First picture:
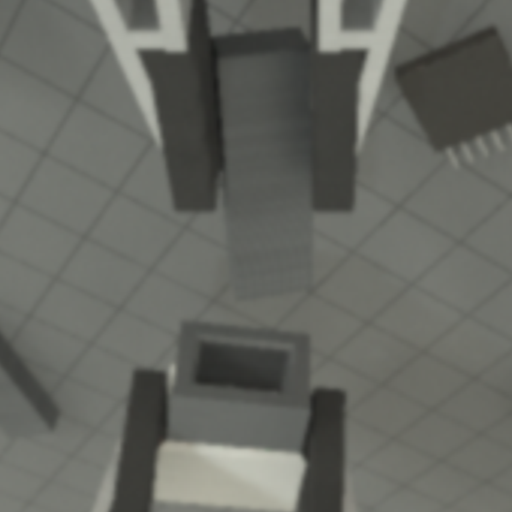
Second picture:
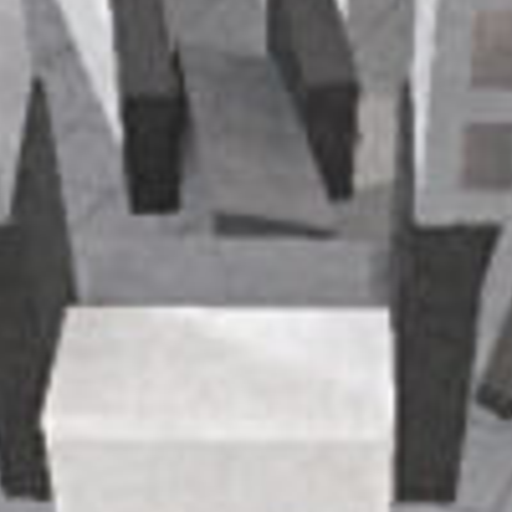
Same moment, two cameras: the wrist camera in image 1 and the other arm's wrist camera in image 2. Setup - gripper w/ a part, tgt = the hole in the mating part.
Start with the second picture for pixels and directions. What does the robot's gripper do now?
Swing the part's tail end 9° right and 2° towards the camera, pivoting on its tip. Roll it 14° clockwise, as seen from its tail end. Shift the part 2.9 mm left and 2.2 mm towards the camera. Then guide it straight in.
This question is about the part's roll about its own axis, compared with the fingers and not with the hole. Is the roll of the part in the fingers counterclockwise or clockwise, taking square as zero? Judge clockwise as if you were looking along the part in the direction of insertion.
counterclockwise
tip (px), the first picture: (270, 283)
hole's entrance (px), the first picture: (244, 363)
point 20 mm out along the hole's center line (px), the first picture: (255, 296)
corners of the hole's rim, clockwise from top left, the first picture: (201, 337), (290, 347), (288, 390), (195, 380)
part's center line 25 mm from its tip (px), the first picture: (266, 180)
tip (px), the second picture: (269, 248)
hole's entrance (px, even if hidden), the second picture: (238, 326)
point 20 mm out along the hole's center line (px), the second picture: (245, 236)
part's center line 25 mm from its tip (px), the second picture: (244, 159)
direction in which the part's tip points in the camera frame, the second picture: [0.15, 0.67, -0.73]
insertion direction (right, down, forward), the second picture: [-0.02, 0.70, -0.72]
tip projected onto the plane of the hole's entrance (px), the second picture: (263, 345)
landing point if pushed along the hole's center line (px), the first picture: (257, 356)
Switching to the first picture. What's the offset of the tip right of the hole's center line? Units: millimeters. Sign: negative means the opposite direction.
2.6
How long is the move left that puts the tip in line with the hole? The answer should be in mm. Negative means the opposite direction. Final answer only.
2.6
